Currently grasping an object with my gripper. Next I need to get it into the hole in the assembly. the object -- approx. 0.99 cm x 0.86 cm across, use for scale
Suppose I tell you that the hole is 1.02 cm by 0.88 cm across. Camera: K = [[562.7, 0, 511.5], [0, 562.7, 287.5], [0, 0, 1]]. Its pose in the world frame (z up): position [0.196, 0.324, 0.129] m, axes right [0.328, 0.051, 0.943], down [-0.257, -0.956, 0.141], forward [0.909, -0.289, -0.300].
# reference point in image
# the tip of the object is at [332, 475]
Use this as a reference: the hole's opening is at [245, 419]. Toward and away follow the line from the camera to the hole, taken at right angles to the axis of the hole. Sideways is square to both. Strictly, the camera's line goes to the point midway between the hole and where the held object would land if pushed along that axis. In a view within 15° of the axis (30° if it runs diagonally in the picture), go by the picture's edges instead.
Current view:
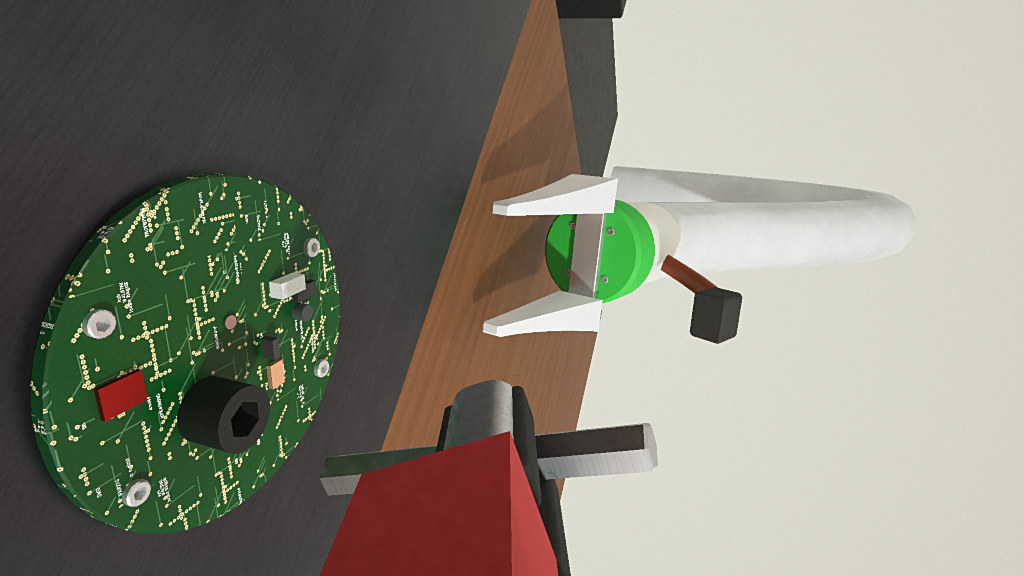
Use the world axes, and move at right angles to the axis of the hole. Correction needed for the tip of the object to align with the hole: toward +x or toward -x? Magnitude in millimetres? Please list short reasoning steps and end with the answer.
Move toward the bottom of the picture ≈ -7.2 mm, along [-0.63, -0.77, 0.00]
Move further from the camera ≈ -4.1 mm, along [0.77, -0.63, 0.00]
x: -7.2 × -0.63 + -4.1 × 0.77 = 1.4 mm
Final answer: +x, 1.4 mm

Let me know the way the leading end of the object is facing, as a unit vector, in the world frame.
[-0.01, -0.34, -0.94]

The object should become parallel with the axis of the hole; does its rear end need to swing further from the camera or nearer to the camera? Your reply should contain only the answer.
further

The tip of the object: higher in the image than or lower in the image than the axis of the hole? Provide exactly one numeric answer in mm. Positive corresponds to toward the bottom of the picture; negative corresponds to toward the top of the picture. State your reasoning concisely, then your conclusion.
Leading end at [332, 475], hole at [245, 419]
Gap along the axis ≈ 26.5 mm
Pushed straight in, it lands at [244, 450]
Its miss has a component of 30.3 px toward the bottom of the picture
Scale that way ≈ 4.23 px/mm
Offset = 30.3 / 4.23 = 7.2 mm
Final answer: 7.2

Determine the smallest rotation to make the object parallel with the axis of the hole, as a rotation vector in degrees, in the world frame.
[20, 0, 0]

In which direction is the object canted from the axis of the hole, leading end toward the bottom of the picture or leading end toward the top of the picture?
down

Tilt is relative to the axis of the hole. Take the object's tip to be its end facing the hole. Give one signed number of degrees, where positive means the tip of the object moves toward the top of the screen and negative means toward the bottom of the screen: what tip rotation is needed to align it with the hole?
16

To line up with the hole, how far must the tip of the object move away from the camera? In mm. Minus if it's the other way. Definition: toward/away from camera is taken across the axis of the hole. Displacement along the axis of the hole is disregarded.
-4.1

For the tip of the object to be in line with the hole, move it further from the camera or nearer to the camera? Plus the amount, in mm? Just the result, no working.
nearer, 4.1 mm

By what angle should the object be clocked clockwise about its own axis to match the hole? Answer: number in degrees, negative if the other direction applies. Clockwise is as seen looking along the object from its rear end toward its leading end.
3

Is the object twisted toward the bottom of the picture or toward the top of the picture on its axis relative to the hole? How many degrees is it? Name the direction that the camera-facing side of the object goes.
down, 3 degrees

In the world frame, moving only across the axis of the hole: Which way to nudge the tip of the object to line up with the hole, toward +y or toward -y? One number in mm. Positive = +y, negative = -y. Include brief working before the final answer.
Move toward the bottom of the picture ≈ -7.2 mm, along [-0.63, -0.77, 0.00]
Move further from the camera ≈ -4.1 mm, along [0.77, -0.63, 0.00]
y: -7.2 × -0.77 + -4.1 × -0.63 = 8.1 mm
Final answer: 8.1
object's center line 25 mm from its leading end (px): [419, 467]
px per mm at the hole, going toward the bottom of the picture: 4.2
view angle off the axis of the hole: 51 degrees
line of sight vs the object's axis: 49 degrees
